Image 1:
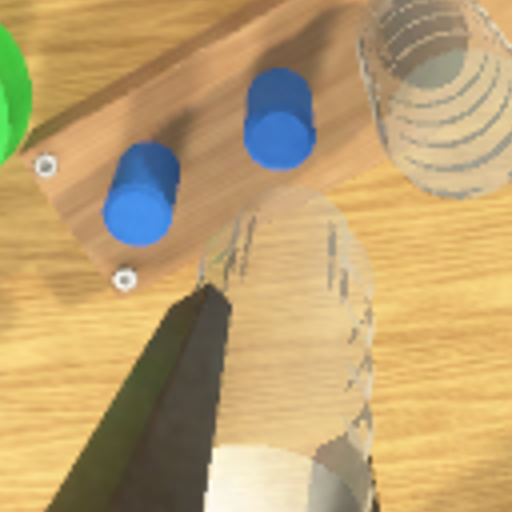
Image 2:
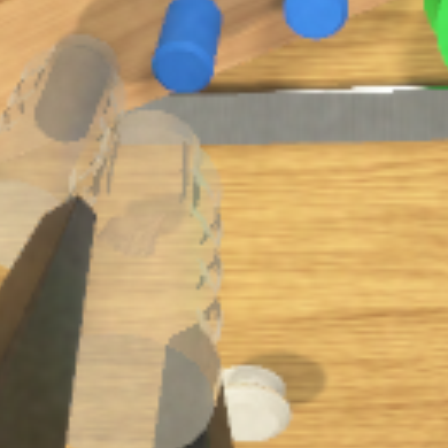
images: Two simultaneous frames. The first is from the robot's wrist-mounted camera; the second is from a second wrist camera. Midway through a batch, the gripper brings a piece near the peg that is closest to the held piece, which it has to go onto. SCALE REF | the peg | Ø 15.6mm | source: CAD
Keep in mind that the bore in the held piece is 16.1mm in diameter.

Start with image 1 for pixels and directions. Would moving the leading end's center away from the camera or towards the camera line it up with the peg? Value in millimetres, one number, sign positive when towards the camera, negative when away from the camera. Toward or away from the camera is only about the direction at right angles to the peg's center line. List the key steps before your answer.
Image 1: leading end at [291, 236], peg at [279, 139]
Image 2: leading end at [150, 153], peg at [181, 71]
Let g be the gap along the axis, d the offset away from image 1's camera, and s the offset to the right in image 1
s ≈ 1.7 mm
In image 1 it looks 17.5 mm out along the axis: 0.35 g + 0.94 d - 0.01 s = 17.5
In image 2 it looks 18.4 mm out along the axis: 0.54 g - 0.82 d + 0.18 s = 18.4
Solving: g = 39.5 mm, d = 3.9 mm
So: 3.9
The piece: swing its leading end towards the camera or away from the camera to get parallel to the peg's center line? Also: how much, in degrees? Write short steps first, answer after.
If it were straight, the piece would be seen about 26° from end-on
It's seen about 32° from end-on
Its rear end leans 32 - 26 = 6° away from the camera, so its leading end points towards the camera
So: 6 degrees away
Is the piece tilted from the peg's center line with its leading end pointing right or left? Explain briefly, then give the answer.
Leading end at [291, 236]
50 mm back along its center line: [268, 415]
If it were straight, that would be at [298, 389]
The difference has a component of 30.9 px left
At about 7.05 px/mm, that's 30.9 / 7.05 = 4.4 mm
Its rear end leans asin(4.4 / 50) = 5° that way, so its leading end points right
So: right
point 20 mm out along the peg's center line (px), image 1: [280, 175]
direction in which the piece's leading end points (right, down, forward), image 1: [0.05, -0.40, 0.91]
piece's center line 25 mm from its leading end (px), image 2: [142, 222]
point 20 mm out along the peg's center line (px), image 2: [171, 116]
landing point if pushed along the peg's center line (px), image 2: [174, 57]
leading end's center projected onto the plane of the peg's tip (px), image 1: [288, 156]
